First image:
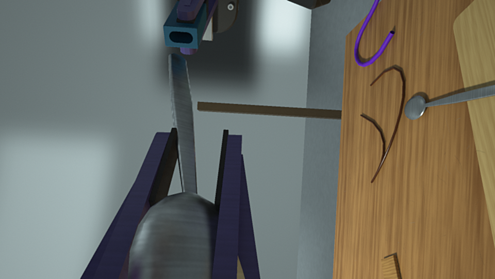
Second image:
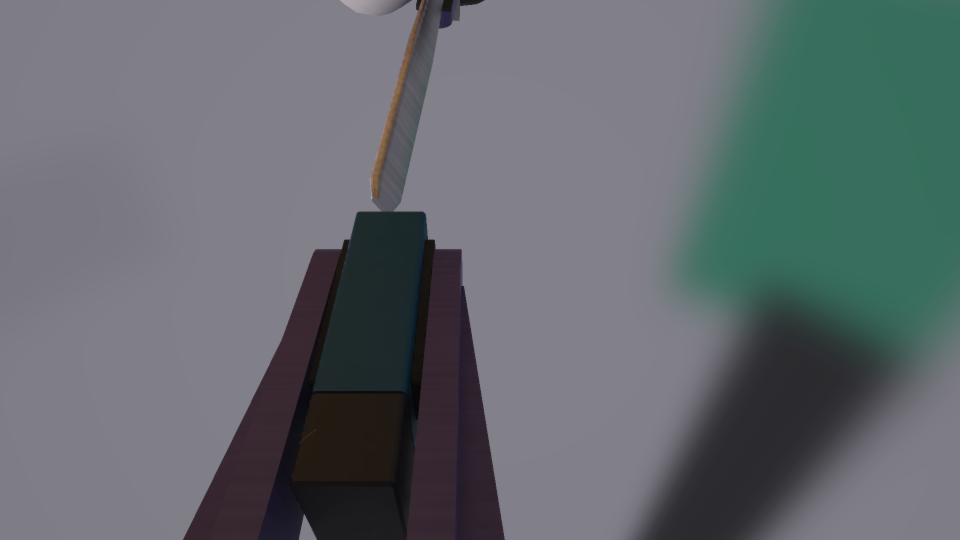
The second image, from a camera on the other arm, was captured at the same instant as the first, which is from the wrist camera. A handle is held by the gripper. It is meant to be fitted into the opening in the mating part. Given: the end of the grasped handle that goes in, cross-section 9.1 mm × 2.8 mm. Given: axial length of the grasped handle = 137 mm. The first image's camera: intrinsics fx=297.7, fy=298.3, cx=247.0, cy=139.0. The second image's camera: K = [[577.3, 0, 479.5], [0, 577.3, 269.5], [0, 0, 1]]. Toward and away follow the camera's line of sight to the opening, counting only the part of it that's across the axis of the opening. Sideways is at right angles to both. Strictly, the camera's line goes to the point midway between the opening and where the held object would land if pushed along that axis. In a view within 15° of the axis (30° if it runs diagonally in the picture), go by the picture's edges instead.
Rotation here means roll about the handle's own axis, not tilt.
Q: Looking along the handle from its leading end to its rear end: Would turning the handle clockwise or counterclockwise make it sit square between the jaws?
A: clockwise
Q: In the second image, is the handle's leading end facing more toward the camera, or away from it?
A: toward
